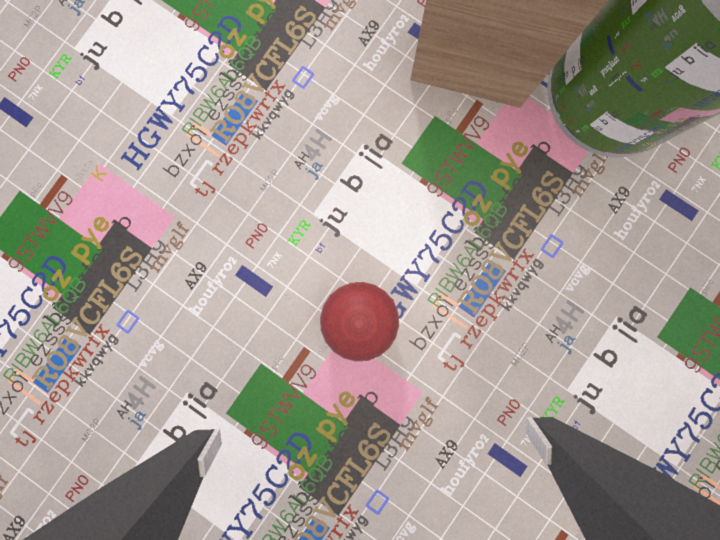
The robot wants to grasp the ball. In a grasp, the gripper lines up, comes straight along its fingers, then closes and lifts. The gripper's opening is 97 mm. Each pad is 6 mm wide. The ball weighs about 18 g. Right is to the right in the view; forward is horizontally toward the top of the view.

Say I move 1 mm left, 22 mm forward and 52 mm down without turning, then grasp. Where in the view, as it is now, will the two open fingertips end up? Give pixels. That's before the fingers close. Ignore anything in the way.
[259, 346] and [481, 337]

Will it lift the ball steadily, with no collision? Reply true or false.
false
